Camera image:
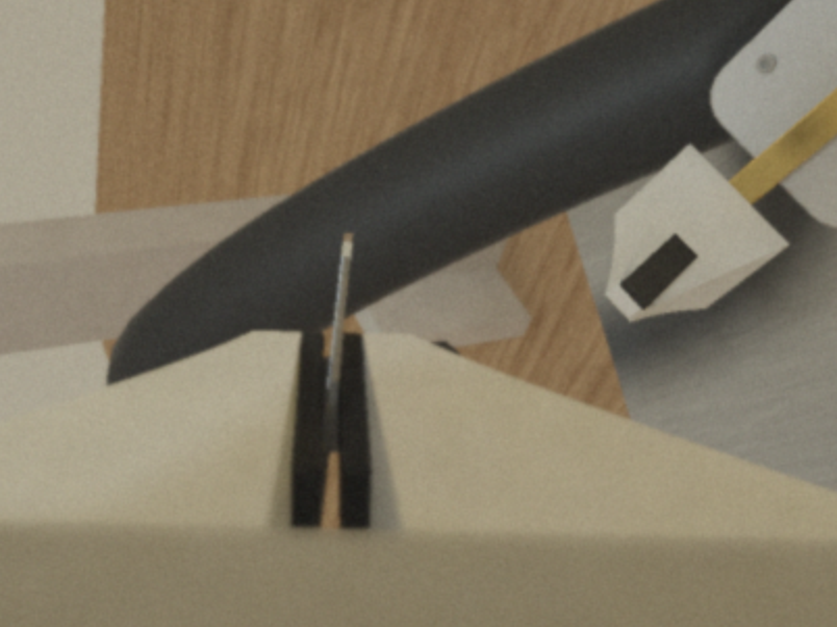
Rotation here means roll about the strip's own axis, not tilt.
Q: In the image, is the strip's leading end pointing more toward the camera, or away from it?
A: away
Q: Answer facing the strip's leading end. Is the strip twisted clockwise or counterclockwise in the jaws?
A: counterclockwise
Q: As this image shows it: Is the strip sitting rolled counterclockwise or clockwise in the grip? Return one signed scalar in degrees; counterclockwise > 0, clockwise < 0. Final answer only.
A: -5
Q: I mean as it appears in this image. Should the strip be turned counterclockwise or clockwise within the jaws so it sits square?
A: counterclockwise
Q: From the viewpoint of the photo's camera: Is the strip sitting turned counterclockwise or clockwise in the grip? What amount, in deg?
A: 5 degrees clockwise
